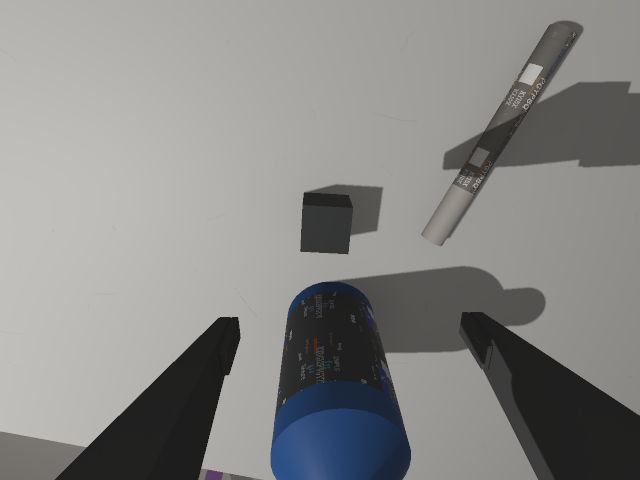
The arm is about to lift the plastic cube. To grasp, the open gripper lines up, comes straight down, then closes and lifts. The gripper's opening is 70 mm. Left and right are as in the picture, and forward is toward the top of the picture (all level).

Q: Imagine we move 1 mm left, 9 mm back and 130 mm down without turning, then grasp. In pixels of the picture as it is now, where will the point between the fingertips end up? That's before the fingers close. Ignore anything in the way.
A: (329, 220)

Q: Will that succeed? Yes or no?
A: Yes

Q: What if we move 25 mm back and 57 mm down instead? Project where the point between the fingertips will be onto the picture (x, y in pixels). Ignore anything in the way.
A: (337, 298)

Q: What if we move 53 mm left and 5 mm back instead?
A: (184, 338)
